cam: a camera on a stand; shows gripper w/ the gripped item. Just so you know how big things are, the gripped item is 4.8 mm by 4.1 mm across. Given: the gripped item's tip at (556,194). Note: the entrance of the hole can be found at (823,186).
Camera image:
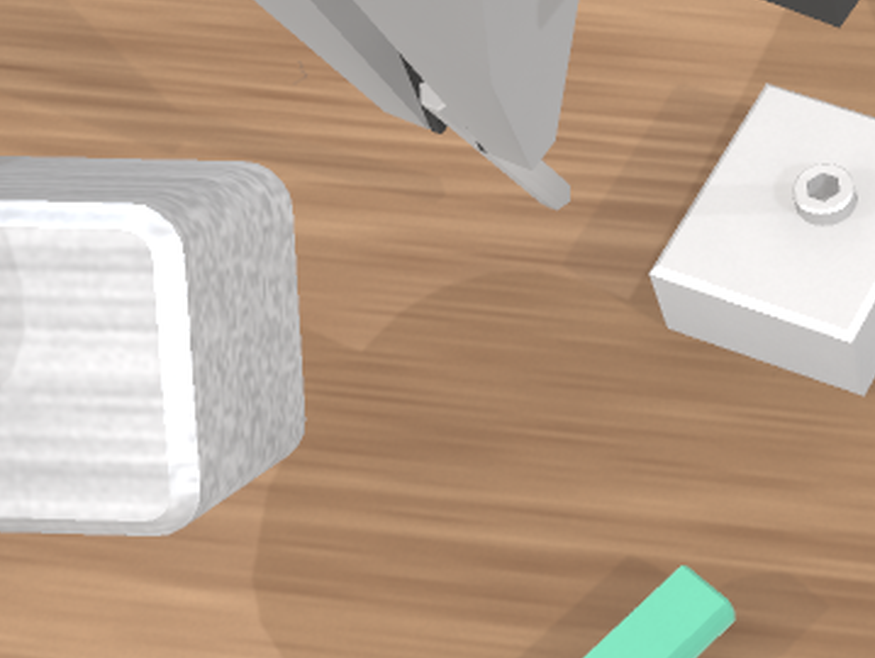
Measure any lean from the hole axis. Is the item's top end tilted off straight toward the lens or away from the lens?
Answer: Toward the lens, 22 degrees.
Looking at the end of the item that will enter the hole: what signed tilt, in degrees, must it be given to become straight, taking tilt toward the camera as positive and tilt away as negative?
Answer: 22°
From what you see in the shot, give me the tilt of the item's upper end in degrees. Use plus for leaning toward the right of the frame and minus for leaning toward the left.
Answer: -8°
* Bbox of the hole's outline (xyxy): [806, 173, 839, 200]
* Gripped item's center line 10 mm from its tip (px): (537,178)
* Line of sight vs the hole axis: 37°
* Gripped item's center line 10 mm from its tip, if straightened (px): (540,152)
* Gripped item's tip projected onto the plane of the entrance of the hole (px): (560,206)
